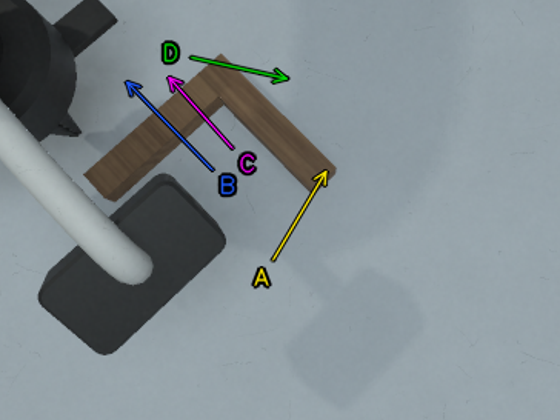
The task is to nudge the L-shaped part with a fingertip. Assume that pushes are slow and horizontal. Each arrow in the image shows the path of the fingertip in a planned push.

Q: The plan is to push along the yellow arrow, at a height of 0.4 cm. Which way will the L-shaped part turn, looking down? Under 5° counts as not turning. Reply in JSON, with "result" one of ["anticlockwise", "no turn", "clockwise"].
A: {"result": "anticlockwise"}
